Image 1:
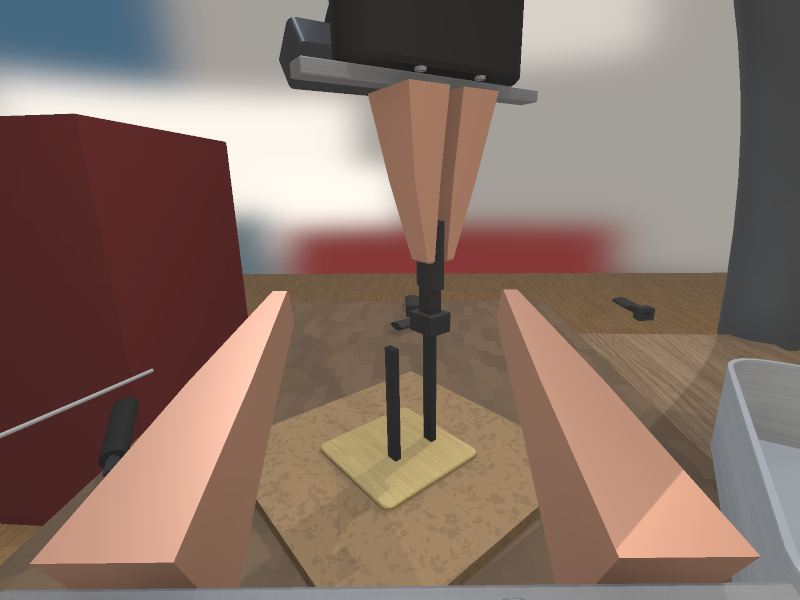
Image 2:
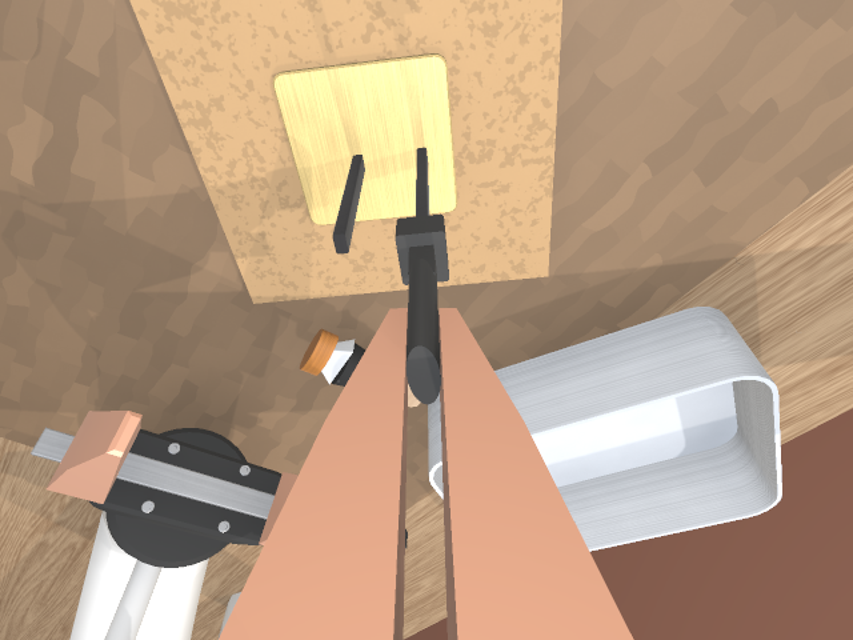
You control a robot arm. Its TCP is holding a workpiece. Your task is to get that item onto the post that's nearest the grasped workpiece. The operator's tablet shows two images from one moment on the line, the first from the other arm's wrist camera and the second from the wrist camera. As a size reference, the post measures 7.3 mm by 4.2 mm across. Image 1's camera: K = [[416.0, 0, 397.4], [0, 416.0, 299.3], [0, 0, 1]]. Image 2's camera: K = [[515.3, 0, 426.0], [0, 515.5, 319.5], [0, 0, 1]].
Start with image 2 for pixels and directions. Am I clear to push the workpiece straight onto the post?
Yes. It's lined up and straight, so guide it straight on.
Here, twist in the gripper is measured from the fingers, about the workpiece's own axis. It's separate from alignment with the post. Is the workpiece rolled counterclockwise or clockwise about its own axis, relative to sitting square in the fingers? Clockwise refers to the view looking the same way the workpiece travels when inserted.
Counterclockwise
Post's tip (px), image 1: (429, 335)
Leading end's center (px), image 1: (429, 330)
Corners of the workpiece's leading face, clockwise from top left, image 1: (409, 329), (428, 323), (450, 331), (431, 337)
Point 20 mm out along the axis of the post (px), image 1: (429, 300)
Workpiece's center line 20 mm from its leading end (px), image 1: (429, 295)
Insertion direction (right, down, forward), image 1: [0.02, 0.96, 0.28]
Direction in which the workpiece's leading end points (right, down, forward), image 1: [0.02, 0.96, 0.27]
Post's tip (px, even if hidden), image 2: (422, 236)
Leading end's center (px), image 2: (423, 240)
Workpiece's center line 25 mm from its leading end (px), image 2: (423, 287)
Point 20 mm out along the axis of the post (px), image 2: (423, 271)
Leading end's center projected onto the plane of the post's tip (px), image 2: (422, 236)
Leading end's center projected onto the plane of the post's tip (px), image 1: (429, 335)
